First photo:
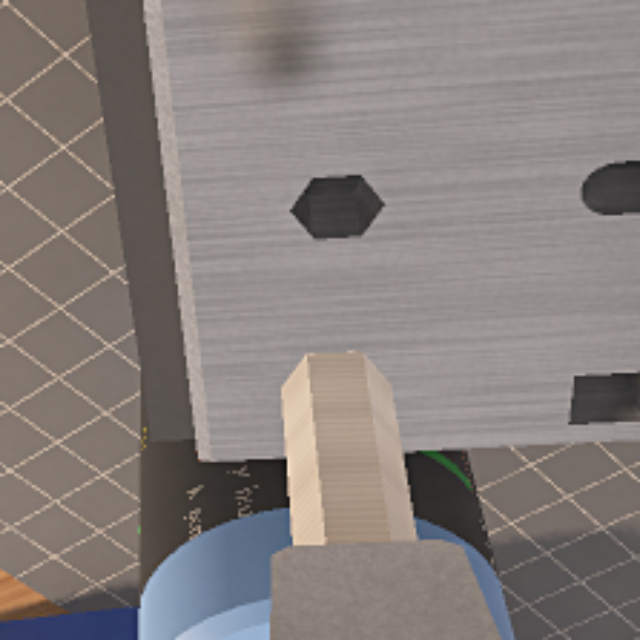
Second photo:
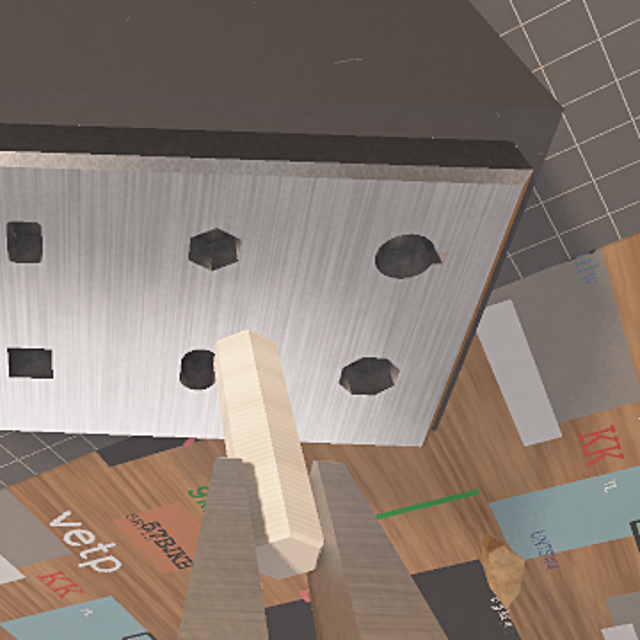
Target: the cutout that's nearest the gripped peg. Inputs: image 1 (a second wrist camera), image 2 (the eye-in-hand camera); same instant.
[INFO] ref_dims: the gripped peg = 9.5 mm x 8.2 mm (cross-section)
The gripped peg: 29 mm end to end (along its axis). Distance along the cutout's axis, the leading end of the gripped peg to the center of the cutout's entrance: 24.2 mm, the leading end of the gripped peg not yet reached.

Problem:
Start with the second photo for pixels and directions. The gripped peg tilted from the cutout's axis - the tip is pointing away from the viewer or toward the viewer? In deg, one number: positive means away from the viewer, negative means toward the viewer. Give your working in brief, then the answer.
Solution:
If it were straight, the gripped peg would be seen about 50° from end-on
It's seen about 48° from end-on
Its tail end leans 50 - 48 = 2° toward the viewer, so its tip points away from the viewer
So: 2
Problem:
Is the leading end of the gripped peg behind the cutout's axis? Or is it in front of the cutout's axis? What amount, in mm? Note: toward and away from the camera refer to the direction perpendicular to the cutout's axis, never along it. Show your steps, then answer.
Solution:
The second photo: tip at x=243, y=350, cutout at x=214, y=249
The first photo: tip at x=335, y=381, cutout at x=337, y=207
Let g be the gap along the axis, d the offset away from the second photo's camera, and s the offset to the right in the second photo
s ≈ 2.4 mm
In the second photo it looks 14.3 mm out along the axis: 0.68 g + 0.74 d - 0.01 s = 14.3
In the first photo it looks -3.0 mm across the axis (right is positive): 1.0 d - 0.08 s = -3.0
Solving: g = 24.1 mm, d = -2.8 mm
So: in front, 2.8 mm
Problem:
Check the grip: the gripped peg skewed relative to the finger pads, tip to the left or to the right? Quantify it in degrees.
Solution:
left, 2°
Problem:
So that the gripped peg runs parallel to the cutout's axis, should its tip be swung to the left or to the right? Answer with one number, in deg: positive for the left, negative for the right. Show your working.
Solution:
Tip at x=243, y=350
20 mm back along its center line: x=268, y=479
If it were straight, that would be at x=263, y=482
The difference has a component of 6.1 px to the right
At about 8.45 px/mm, that's 6.1 / 8.45 = 0.7 mm
Its tail end leans asin(0.7 / 20) = 2° that way, so its tip points to the left
So: -2
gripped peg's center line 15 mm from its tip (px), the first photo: x=353, y=531
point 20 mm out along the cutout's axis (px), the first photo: x=365, y=356
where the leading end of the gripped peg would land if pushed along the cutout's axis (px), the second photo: x=226, y=235
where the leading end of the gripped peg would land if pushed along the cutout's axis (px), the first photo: x=306, y=197
